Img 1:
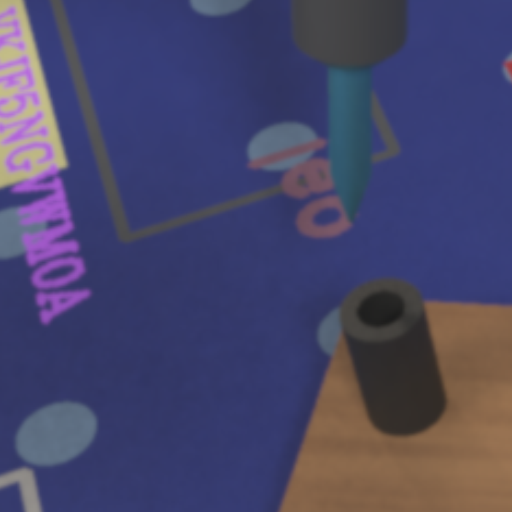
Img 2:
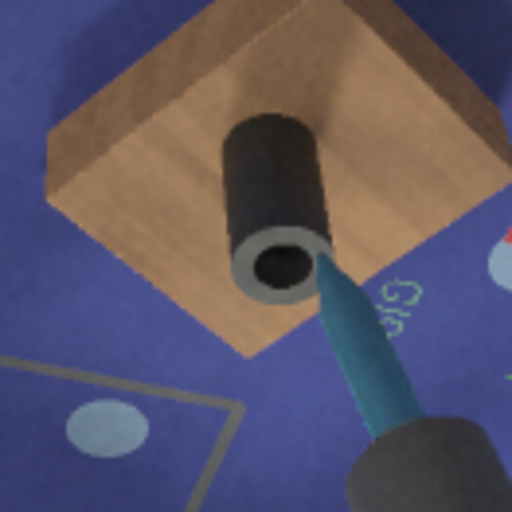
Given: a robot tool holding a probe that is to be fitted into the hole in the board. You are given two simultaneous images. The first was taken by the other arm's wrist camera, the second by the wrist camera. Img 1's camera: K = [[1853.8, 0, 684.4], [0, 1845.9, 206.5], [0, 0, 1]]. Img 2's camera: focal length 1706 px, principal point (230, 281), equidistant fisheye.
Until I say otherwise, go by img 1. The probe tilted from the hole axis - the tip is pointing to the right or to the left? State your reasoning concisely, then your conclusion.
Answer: Tip at (350, 221)
20 mm back along its center line: (350, 71)
If it were straight, that would be at (313, 84)
The difference has a component of 38.8 px to the right
At about 9.9 px/mm, that's 38.8 / 9.9 = 3.9 mm
Its tail end leans asin(3.9 / 20) = 11° that way, so its tip points to the left
Answer: Left
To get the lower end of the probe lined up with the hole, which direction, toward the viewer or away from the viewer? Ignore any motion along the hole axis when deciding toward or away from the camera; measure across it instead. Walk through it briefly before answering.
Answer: Img 1: tip at (350, 221), hole at (381, 309)
Img 2: tip at (320, 255), hole at (283, 266)
Let g be the gap along the axis, d the offset away from img 1's camera, and s the offset to the right in img 1
s ≈ -0.7 mm
In img 1 it looks 10.2 mm out along the axis: 0.69 g + 0.73 d = 10.2
In img 2 it looks -0.6 mm out along the axis: 0.66 g - 0.65 d + 0.38 s = -0.6
Solving: g = 6.9 mm, d = 7.5 mm
Answer: Toward
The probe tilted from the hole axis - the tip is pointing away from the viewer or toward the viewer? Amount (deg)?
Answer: Toward, 4°
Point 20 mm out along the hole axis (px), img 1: (346, 179)
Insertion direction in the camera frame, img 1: [0.06, 0.70, 0.71]
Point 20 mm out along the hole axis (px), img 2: (303, 429)
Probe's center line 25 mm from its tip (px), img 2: (421, 475)
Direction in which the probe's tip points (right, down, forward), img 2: [-0.26, -0.65, 0.71]
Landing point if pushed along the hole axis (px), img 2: (312, 203)
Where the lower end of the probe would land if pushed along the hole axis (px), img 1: (362, 263)
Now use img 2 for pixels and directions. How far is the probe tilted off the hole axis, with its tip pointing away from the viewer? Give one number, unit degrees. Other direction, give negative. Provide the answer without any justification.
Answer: -3
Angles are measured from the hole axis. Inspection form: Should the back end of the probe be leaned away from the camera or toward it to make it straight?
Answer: The back end should be leaned 3° toward the camera.
